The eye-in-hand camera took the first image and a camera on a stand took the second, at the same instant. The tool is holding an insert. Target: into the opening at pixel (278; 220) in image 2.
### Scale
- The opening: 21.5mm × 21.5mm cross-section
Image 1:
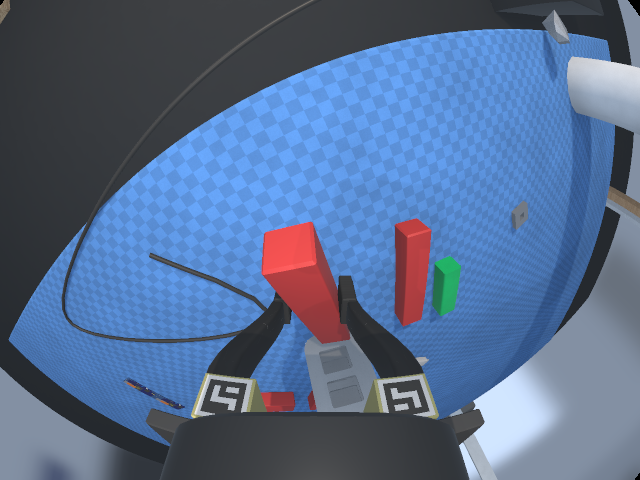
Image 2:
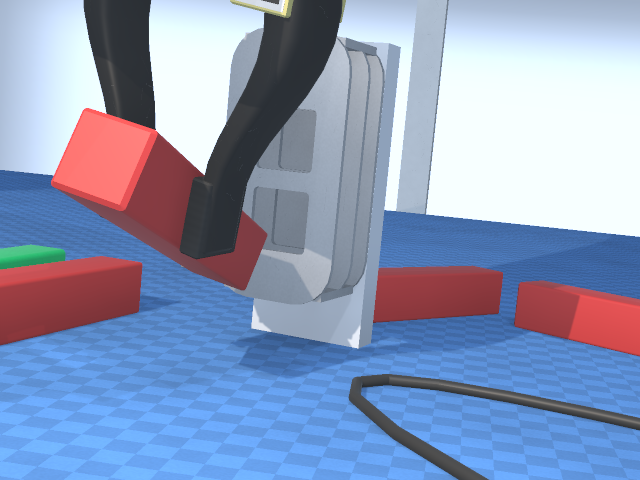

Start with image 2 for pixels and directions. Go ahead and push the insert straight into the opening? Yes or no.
No. Tilt the insert's back end 16° down in the image and 14° farther from the camera, pivoting on its leading end. Twist it 10° counterclockwise, as seen from its back end. Shift the insert 8.9 mm up in the image and 6.5 mm closer to the camera. Then guide it straight in.
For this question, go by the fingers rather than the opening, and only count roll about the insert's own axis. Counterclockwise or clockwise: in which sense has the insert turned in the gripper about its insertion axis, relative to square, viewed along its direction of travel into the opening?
Counterclockwise
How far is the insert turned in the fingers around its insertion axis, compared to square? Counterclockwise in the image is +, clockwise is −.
4°
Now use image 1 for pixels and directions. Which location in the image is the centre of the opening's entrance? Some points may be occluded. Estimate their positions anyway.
(335, 359)
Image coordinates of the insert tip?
(334, 328)
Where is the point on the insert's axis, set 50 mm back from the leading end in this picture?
(317, 300)
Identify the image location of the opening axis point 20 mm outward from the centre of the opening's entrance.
(332, 345)
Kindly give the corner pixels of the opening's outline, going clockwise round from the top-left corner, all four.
(318, 351), (345, 345), (353, 367), (324, 374)
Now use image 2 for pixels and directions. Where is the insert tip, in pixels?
(229, 252)
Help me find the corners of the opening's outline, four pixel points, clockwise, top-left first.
(254, 186), (309, 192), (303, 255), (248, 247)
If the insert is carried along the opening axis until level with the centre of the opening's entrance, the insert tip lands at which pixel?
(265, 247)
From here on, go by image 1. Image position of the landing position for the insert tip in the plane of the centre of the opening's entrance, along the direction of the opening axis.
(337, 347)
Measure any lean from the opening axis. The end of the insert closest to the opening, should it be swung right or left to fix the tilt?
It should be swung left.
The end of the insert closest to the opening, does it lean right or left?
It leans right.
